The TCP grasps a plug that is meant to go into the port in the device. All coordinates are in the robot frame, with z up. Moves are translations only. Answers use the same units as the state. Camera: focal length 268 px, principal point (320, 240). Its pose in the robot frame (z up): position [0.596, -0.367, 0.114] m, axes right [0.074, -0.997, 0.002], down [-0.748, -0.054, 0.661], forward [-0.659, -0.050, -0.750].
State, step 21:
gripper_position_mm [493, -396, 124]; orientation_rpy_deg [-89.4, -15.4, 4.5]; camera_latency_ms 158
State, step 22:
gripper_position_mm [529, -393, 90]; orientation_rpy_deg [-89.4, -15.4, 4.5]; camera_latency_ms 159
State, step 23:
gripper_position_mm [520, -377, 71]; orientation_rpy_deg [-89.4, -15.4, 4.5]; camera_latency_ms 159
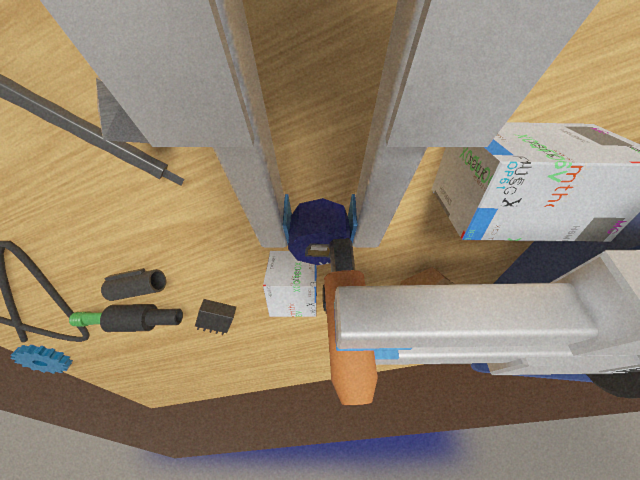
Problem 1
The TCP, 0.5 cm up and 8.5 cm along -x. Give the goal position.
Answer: [435, -377, 76]
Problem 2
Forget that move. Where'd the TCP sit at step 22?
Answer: [529, -393, 90]
